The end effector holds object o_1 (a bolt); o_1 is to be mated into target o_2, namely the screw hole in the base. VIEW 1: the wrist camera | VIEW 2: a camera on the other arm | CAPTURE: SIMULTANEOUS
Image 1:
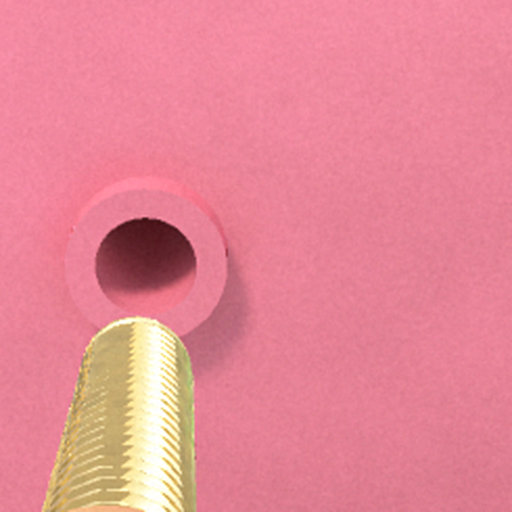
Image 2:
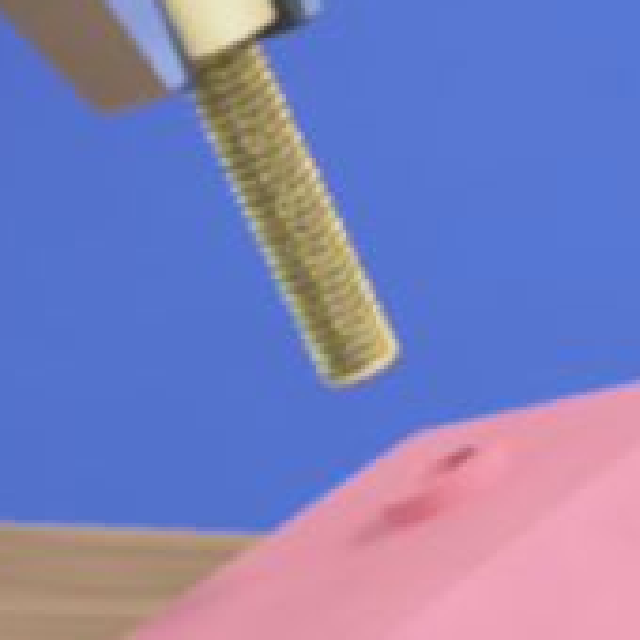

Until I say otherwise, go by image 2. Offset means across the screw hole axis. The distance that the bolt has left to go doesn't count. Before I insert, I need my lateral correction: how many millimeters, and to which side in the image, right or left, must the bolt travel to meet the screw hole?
2.0 mm, right
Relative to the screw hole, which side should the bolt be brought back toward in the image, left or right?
Right
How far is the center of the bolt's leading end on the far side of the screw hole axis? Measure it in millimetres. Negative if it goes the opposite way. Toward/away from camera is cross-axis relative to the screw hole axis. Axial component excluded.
2.3
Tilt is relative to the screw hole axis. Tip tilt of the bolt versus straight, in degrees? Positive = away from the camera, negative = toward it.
+11°
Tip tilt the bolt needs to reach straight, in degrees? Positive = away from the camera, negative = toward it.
-11°
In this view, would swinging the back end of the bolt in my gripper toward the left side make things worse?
No
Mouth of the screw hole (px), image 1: (145, 266)
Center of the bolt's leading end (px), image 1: (136, 372)
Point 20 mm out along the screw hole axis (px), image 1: (132, 354)
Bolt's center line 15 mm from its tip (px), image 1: (129, 429)
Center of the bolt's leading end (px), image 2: (361, 365)
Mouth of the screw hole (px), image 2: (438, 469)
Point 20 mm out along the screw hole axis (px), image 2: (368, 348)
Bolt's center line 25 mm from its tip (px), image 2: (288, 209)
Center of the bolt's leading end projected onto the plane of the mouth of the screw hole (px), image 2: (424, 474)
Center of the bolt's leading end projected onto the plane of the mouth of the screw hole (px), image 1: (148, 290)
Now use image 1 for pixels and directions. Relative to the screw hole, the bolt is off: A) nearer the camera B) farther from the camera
B
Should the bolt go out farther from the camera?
No
